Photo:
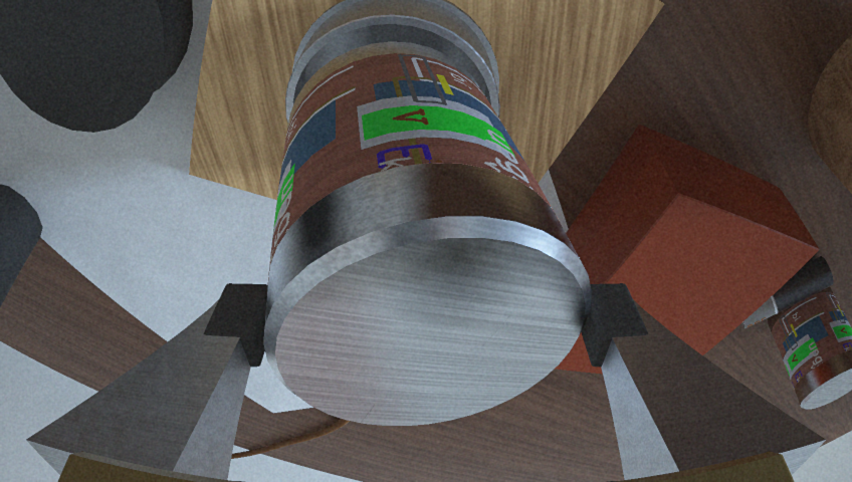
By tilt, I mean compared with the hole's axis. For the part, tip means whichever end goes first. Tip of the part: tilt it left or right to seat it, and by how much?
Right by 8.8°

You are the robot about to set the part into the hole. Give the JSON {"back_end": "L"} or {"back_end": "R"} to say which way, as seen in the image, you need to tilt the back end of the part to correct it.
{"back_end": "L"}

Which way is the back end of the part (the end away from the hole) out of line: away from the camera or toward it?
Toward it
